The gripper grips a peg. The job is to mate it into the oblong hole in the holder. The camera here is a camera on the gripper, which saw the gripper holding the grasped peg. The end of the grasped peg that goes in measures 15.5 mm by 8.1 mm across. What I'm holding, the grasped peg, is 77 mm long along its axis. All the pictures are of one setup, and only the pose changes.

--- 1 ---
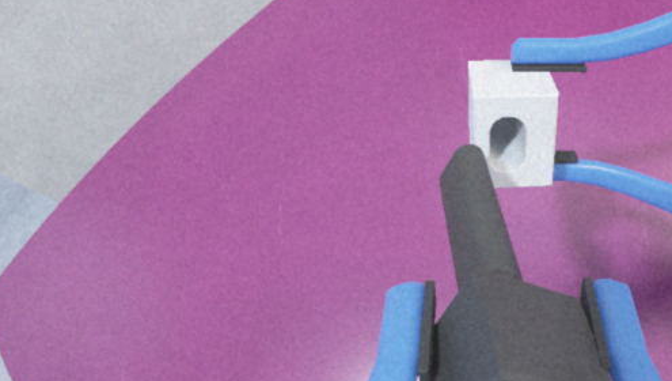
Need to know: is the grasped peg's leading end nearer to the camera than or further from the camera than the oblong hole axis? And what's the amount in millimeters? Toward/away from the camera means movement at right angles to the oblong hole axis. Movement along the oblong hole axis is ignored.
1.8 mm nearer
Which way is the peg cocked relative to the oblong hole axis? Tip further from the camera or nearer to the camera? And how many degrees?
1 degree nearer

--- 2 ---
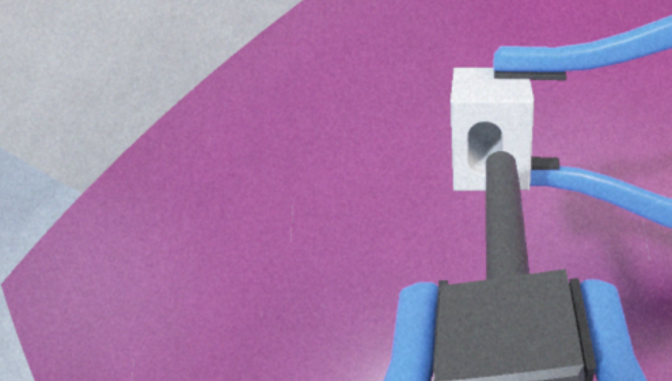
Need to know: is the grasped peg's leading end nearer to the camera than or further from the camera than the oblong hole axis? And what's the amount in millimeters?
0.9 mm nearer
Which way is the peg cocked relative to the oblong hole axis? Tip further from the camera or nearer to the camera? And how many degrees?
2 degrees further

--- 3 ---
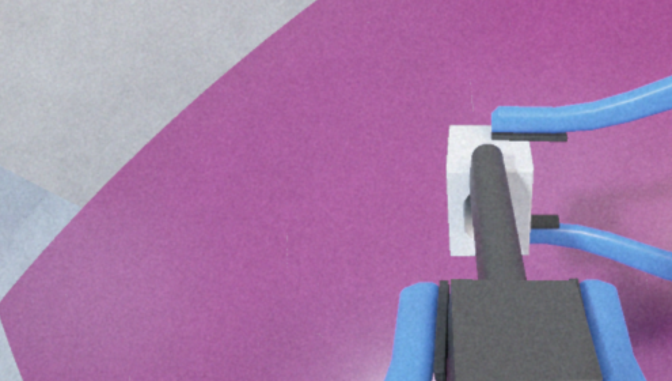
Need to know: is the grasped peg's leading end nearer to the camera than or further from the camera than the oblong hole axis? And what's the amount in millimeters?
16.1 mm nearer
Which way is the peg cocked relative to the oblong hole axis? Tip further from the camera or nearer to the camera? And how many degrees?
0 degrees

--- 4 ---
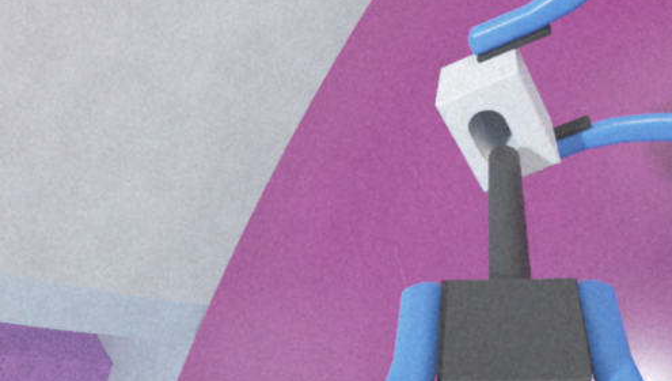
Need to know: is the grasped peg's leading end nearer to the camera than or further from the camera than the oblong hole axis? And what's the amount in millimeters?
6.4 mm further
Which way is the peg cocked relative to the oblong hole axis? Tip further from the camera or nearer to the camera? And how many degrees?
1 degree further

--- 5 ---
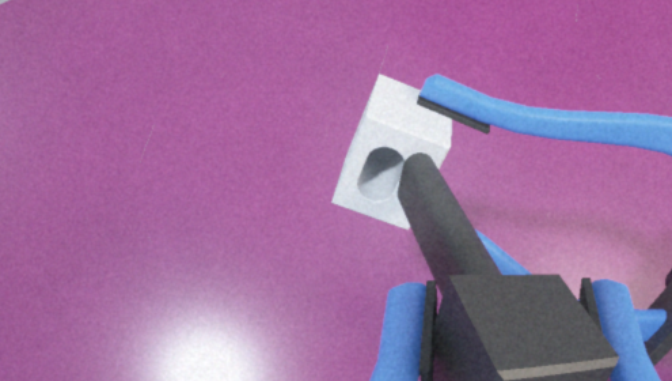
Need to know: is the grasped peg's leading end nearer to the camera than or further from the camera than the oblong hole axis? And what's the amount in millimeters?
2.2 mm nearer
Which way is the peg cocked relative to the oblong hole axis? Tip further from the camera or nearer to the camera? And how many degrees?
7 degrees further

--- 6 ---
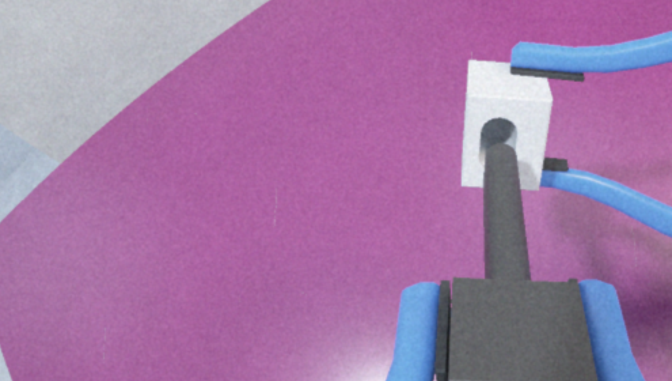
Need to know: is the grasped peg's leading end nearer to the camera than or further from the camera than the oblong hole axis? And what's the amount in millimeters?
0.5 mm nearer
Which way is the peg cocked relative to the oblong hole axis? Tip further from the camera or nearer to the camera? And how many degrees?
0 degrees

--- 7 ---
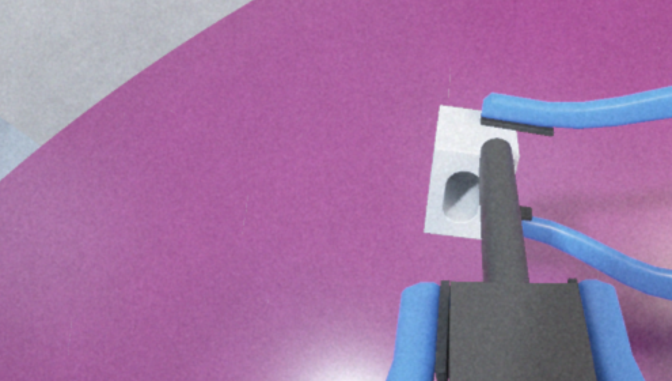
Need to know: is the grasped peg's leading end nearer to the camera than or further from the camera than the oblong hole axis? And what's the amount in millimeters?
15.0 mm nearer
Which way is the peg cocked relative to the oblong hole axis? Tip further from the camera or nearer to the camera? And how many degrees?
2 degrees nearer

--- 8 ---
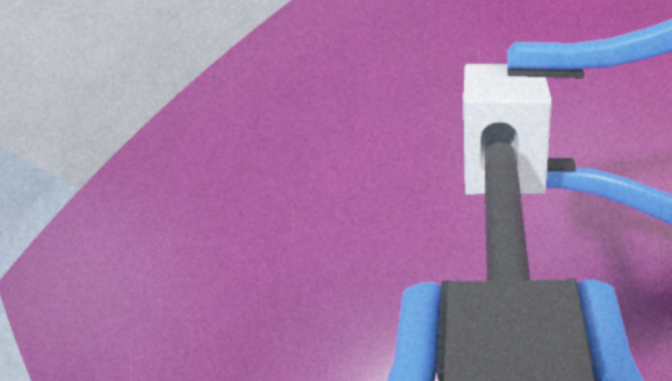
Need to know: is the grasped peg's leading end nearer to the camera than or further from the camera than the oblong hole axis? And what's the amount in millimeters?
0.0 mm
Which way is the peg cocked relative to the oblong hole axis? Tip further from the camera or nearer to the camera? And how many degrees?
0 degrees
